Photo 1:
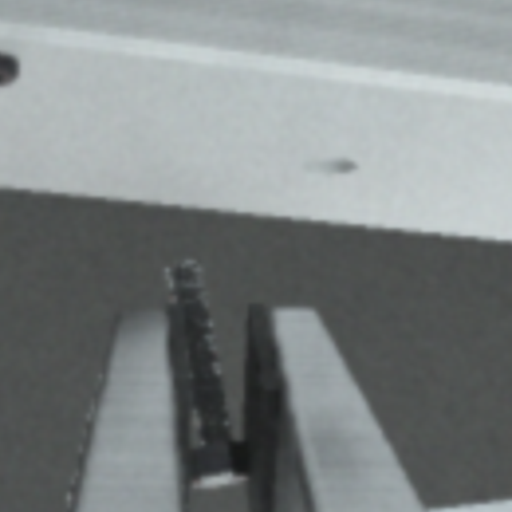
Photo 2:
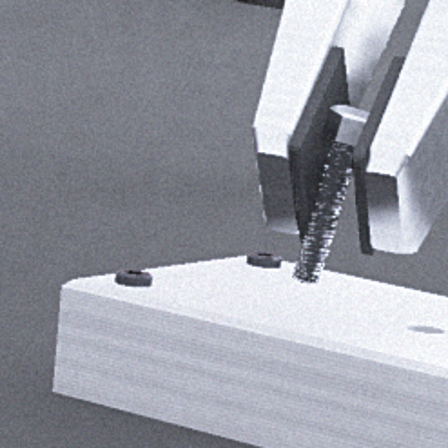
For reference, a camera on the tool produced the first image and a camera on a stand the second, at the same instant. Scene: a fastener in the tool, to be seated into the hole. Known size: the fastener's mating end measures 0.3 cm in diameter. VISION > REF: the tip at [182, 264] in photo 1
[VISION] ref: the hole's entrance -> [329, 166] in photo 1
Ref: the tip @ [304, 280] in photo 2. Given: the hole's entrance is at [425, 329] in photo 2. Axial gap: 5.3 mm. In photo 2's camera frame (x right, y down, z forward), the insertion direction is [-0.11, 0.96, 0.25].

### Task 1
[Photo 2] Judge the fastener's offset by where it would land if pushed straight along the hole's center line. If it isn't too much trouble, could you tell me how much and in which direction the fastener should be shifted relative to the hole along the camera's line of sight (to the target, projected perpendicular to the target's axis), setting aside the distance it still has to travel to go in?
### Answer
8.3 mm away from the camera
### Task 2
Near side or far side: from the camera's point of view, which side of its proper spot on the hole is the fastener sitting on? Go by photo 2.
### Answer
Near side
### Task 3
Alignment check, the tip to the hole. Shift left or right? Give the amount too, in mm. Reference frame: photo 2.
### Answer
right, 13.1 mm
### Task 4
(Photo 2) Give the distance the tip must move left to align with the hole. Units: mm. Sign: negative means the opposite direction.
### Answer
-13.1
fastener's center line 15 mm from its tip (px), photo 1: [216, 444]
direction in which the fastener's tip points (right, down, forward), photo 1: [-0.17, -0.97, 0.15]
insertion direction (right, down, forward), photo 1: [0.03, -0.98, 0.18]
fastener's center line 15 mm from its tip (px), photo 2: [347, 141]
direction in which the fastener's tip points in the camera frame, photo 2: [-0.29, 0.90, 0.32]
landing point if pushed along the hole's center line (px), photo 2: [299, 330]
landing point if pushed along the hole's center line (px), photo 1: [183, 202]
